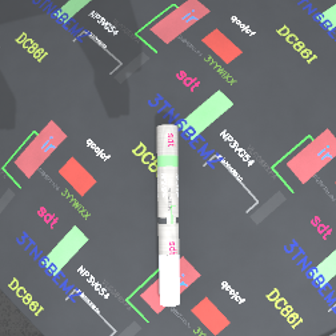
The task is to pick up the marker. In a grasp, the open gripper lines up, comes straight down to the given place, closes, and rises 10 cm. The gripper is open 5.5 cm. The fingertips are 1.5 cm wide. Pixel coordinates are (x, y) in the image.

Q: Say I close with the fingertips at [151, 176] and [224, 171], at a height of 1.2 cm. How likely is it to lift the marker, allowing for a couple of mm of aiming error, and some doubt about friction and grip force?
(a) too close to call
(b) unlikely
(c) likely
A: b
